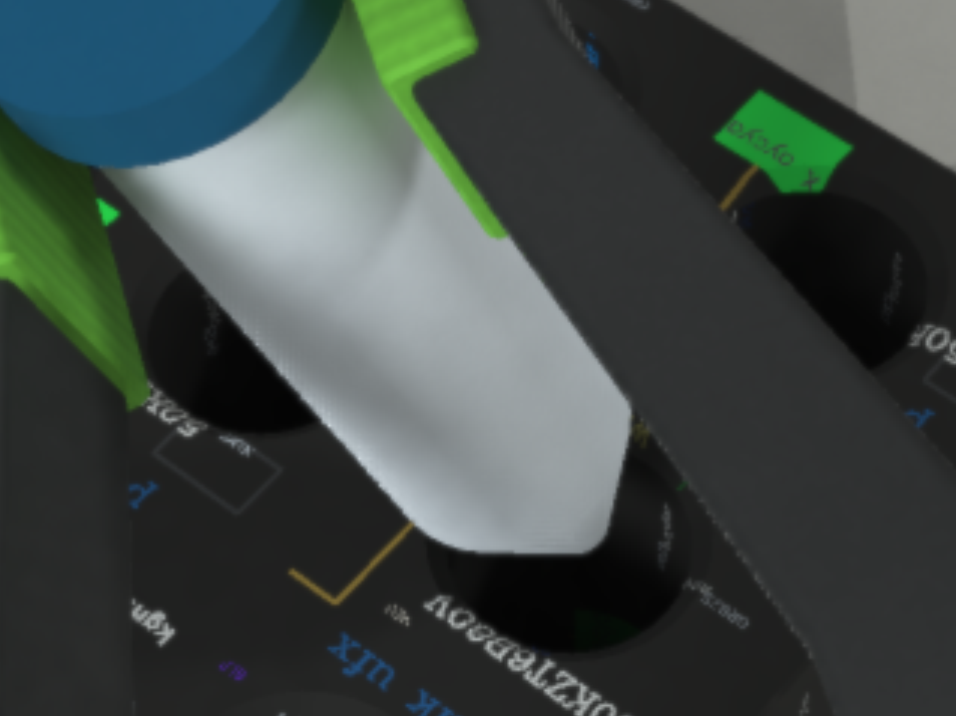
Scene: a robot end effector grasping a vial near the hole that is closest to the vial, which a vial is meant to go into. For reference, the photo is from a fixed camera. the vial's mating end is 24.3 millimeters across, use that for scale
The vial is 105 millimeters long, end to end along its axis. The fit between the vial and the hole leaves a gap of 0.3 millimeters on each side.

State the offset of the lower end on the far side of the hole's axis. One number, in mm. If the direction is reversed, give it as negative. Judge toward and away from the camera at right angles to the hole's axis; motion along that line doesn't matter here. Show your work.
Lower end at (579, 525), hole at (569, 534)
Gap along the axis ≈ 2.9 mm
Pushed straight in, it lands at (579, 540)
Its miss has a component of 6.0 px nearer to the camera
Scale that way ≈ 8.62 px/mm
Offset = 6.0 / 8.62 = 0.7 mm
Final answer: -0.7
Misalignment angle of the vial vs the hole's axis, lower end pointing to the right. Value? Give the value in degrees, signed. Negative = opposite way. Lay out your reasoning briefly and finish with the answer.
Lower end at (579, 525)
50 mm back along its center line: (399, 294)
If it were straight, that would be at (578, 227)
The difference has a component of 179.2 px to the left
At about 11.59 px/mm, that's 179.2 / 11.59 = 15.5 mm
Its top leans asin(15.5 / 50) = 18° that way, so its lower end points to the right
Final answer: 18
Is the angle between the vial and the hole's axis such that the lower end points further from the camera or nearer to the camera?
further
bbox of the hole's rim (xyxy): [445, 430, 693, 643]
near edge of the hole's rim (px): (569, 643)
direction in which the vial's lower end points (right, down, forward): [0.31, 0.45, 0.84]
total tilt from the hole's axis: 19°
